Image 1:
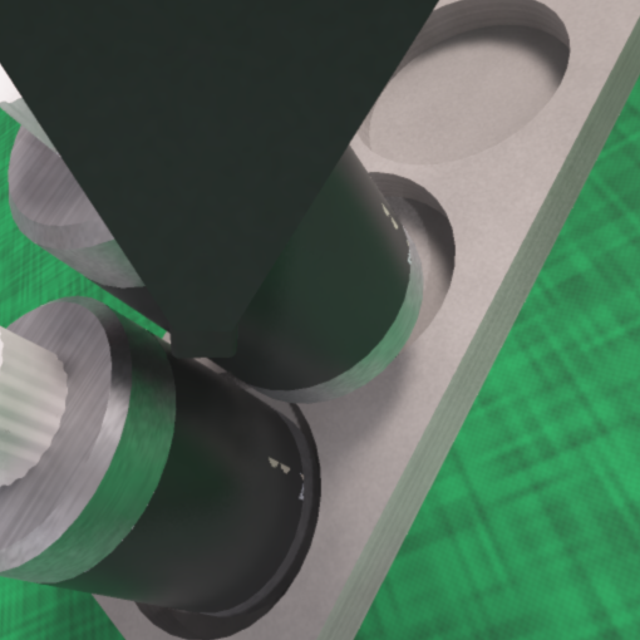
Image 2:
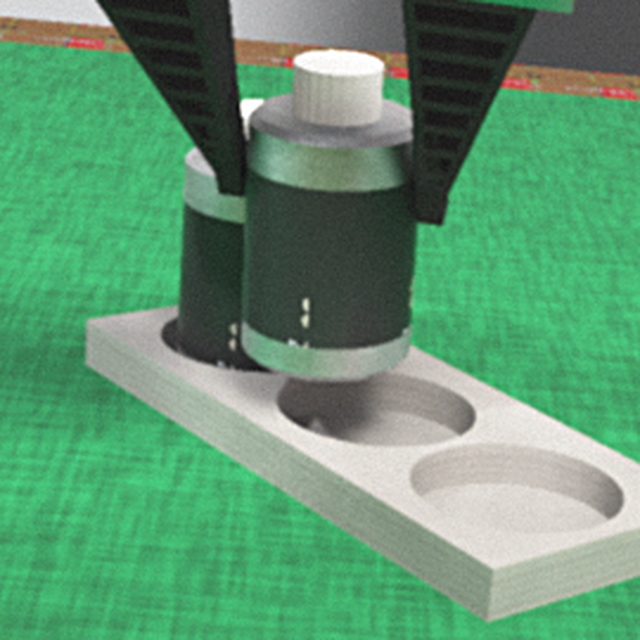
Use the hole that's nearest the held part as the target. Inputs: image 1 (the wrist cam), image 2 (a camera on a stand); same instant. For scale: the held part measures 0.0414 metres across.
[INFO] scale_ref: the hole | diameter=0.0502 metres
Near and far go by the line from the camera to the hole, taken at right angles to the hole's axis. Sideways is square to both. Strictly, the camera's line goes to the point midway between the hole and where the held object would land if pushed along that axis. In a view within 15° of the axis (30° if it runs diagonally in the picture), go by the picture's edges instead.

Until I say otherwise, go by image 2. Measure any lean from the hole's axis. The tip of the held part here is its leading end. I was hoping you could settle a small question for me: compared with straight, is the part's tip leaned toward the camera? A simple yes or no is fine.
No
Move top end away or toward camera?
away
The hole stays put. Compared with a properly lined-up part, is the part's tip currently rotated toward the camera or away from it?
The tip is rotated 2° away from the camera.
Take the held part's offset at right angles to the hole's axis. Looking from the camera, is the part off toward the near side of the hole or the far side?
Far side
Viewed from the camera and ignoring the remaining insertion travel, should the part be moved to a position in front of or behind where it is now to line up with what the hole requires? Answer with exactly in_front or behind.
in_front
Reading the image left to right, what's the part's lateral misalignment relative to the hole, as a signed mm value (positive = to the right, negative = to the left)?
-13.8 mm
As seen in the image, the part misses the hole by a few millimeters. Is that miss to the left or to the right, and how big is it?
To the left, 13.8 mm
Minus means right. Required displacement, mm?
-13.8 mm
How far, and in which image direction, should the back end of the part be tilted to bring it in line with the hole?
2° to the right
